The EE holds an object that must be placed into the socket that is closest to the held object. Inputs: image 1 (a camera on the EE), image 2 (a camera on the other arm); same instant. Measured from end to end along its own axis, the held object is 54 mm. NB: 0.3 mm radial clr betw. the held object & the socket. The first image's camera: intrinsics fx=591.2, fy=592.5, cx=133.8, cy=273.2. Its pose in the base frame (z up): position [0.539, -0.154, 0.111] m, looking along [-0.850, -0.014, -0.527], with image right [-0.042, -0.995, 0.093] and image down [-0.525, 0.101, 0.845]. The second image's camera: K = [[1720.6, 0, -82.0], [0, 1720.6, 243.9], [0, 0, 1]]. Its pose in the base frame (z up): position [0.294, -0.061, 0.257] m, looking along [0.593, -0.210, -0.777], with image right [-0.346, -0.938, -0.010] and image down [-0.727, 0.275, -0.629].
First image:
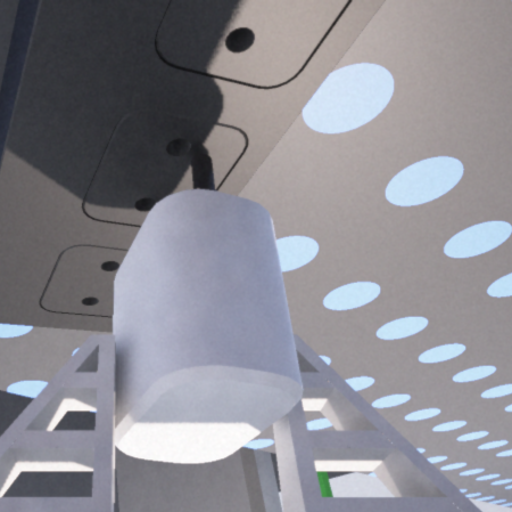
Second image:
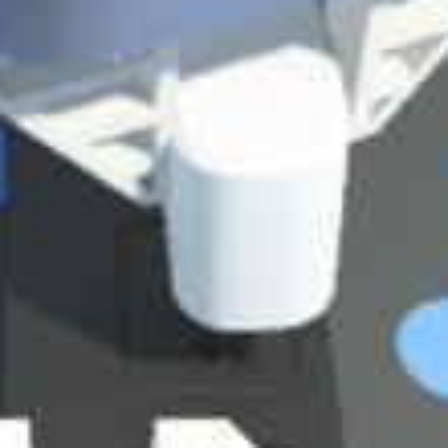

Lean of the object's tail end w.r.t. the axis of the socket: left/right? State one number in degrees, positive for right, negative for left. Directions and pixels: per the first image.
-5
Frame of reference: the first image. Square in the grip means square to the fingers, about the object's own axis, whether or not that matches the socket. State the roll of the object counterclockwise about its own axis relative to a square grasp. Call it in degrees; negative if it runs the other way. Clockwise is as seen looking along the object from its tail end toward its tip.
-19
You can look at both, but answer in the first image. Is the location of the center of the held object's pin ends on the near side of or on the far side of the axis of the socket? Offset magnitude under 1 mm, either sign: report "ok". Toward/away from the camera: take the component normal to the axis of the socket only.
Far side
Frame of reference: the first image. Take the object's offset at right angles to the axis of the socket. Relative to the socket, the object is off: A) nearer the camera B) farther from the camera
B
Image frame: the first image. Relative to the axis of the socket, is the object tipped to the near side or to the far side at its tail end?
Near side
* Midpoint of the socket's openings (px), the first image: [161, 177]
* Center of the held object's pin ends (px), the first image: [184, 190]
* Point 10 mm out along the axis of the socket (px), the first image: [166, 214]
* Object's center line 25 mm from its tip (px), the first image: [190, 283]
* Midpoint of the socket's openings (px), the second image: [205, 303]
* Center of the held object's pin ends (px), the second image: [243, 306]
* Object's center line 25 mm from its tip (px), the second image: [246, 206]
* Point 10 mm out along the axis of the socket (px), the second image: [213, 266]
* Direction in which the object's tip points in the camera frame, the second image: [0.12, 0.65, 0.75]
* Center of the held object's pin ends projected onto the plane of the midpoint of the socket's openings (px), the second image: [242, 310]
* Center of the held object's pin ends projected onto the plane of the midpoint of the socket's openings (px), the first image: [183, 186]
